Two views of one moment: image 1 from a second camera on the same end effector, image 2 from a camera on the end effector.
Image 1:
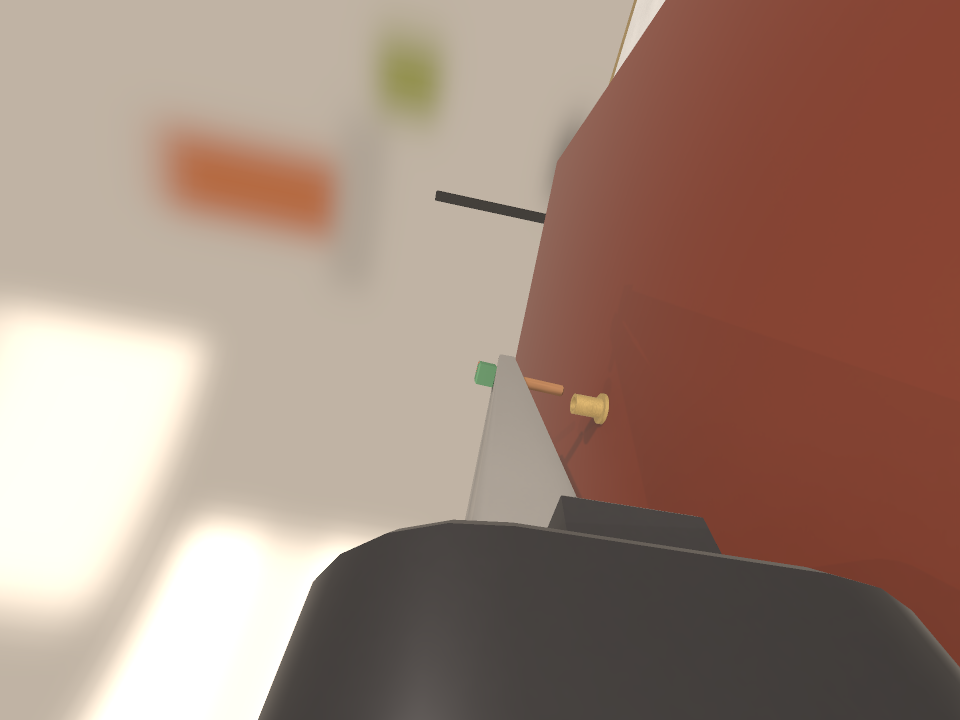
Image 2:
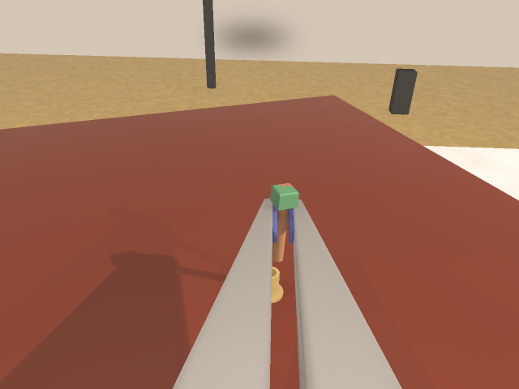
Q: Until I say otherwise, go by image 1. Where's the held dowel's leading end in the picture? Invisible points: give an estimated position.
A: (562, 391)

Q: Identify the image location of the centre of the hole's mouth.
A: (573, 403)

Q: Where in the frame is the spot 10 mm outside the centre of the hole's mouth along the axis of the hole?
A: (547, 398)

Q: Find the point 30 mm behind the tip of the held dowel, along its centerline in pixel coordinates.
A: (485, 373)

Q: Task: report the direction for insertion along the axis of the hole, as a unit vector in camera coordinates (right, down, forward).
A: [0.98, 0.19, 0.07]

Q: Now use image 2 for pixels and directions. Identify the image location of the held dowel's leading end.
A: (277, 259)

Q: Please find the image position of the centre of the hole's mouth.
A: (270, 272)

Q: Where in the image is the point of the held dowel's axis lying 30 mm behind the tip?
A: (284, 196)

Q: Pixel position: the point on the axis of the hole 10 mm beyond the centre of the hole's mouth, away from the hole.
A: (271, 253)

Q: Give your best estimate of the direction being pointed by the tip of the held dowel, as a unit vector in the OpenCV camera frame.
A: [-0.06, 0.86, 0.51]

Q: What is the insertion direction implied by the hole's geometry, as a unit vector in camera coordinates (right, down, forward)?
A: [-0.02, 0.86, 0.51]

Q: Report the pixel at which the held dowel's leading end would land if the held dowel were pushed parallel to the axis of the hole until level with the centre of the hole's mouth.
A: (277, 268)

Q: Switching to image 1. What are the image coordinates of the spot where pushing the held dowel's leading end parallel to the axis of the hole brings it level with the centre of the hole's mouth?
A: (574, 393)

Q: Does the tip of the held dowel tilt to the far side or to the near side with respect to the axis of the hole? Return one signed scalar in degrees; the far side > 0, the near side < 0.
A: 1

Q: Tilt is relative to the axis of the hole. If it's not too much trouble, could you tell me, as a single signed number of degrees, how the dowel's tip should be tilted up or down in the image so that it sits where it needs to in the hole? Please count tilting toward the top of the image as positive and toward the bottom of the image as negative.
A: +2°

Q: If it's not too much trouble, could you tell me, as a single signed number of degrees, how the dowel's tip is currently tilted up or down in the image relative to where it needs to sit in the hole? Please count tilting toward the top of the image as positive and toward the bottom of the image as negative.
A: -2°

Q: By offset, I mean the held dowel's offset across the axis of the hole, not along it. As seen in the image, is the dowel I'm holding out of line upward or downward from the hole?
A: upward

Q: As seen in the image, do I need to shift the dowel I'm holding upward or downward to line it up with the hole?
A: downward

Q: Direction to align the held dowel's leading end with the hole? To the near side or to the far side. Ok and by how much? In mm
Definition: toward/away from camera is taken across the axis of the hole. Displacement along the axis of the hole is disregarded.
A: near side, 1 mm

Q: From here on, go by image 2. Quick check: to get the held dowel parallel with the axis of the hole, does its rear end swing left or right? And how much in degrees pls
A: left, 2 degrees

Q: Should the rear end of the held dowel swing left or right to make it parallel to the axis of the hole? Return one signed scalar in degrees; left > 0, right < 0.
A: 2
